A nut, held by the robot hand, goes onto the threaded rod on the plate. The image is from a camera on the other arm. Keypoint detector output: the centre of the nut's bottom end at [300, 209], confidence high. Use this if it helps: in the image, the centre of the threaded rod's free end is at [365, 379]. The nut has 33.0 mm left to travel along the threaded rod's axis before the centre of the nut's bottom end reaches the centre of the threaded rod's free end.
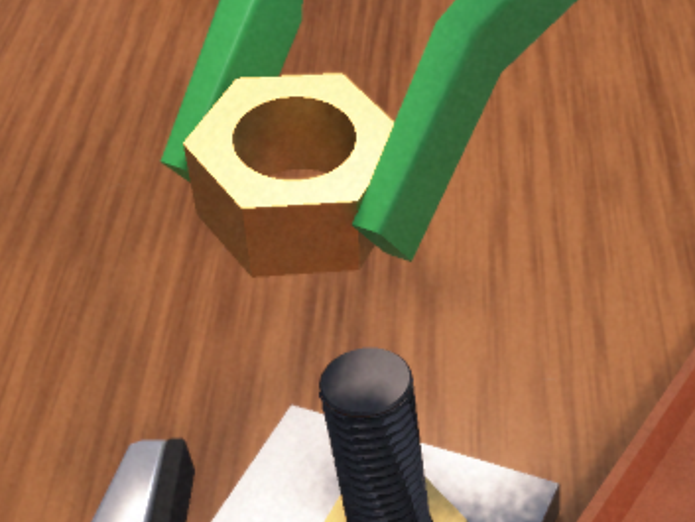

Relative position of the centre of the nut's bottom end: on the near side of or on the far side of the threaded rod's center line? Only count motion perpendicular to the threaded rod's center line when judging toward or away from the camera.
Far side
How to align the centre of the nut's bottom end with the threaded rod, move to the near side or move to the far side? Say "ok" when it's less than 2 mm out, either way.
Near side
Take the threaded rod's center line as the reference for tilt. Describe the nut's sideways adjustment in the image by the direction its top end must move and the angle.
Left, 4°
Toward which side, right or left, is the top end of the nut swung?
right
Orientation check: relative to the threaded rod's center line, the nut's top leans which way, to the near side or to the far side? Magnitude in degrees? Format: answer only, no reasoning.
8° to the near side
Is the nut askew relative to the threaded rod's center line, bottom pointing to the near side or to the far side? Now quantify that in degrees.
8° to the far side
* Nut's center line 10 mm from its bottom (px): [296, 157]
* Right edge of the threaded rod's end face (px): [408, 371]
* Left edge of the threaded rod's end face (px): [321, 386]
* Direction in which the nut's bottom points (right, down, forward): [-0.05, 0.59, 0.81]
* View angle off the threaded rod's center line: 44°
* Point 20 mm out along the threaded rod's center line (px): [350, 288]
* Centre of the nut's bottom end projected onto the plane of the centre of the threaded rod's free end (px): [331, 366]
